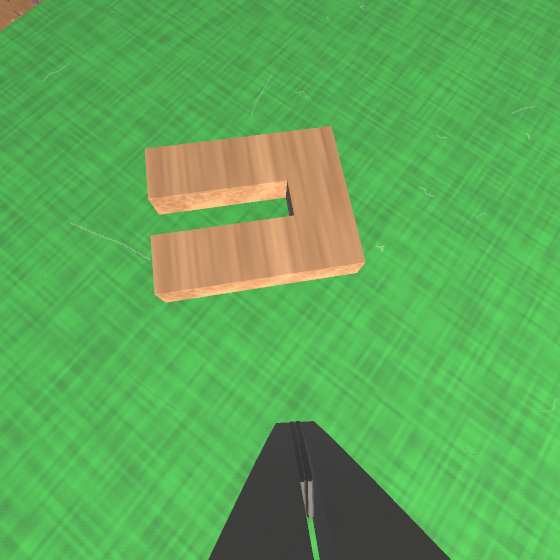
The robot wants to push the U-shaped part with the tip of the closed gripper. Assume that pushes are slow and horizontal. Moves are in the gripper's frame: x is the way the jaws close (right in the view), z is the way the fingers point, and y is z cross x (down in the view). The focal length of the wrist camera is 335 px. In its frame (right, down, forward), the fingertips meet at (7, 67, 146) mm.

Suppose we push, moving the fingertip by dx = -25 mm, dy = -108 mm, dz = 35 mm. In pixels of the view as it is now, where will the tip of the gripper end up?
(235, 202)

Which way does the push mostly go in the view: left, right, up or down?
up

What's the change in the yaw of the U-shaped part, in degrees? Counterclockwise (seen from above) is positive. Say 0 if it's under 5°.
-15

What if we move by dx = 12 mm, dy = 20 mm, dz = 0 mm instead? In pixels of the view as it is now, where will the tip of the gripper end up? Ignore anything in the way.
(323, 478)

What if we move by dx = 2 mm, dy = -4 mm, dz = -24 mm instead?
(305, 456)

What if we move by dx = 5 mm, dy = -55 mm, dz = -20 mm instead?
(309, 314)
